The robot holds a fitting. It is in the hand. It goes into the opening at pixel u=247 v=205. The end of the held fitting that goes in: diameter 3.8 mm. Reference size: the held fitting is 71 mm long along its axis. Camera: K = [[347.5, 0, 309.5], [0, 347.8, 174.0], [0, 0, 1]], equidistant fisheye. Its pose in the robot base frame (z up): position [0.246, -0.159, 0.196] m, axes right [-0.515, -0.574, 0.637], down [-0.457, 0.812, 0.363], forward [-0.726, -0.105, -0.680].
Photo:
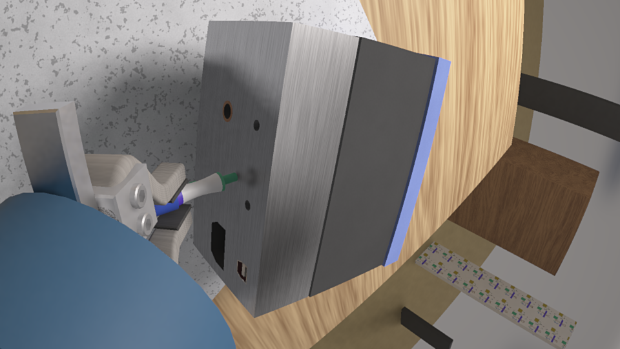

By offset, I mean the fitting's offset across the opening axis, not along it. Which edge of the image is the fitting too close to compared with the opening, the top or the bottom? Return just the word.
top
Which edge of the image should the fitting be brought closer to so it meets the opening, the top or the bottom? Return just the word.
bottom
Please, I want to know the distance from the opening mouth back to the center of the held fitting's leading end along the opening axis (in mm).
0.5 mm
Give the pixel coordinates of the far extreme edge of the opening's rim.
(245, 205)
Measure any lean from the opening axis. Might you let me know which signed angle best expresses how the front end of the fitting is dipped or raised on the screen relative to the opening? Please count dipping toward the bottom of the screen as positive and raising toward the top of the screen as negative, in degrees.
-9°
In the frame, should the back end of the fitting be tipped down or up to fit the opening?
up
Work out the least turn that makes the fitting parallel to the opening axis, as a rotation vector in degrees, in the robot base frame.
[-1, 2, -9]
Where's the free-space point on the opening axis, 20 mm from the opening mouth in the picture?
(203, 213)
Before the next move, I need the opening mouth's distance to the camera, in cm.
14.3 cm
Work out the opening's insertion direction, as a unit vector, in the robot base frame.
[-0.81, -0.59, 0.00]
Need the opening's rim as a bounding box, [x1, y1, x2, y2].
[244, 200, 250, 210]
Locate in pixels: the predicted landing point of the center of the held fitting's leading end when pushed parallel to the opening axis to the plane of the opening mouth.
(236, 176)
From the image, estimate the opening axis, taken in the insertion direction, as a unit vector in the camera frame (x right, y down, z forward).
[0.75, -0.11, 0.65]
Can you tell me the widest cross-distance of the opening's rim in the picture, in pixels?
11 px
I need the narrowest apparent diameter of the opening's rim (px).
5 px
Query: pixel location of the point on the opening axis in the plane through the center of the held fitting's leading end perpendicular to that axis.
(246, 205)
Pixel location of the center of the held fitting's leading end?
(235, 176)
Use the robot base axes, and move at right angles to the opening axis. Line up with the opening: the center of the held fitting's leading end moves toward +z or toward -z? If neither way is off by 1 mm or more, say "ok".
+z
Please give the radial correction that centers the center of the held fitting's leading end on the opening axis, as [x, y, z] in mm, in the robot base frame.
[-5.0, 6.9, 10.9]
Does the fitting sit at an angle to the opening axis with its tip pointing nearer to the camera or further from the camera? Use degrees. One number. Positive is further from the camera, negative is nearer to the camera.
-3
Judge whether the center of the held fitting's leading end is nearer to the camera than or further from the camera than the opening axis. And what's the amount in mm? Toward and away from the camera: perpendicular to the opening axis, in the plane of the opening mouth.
further, 5.6 mm
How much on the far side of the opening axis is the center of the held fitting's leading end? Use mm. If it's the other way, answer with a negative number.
5.6
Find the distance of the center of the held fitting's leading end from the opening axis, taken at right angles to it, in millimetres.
13.8 mm
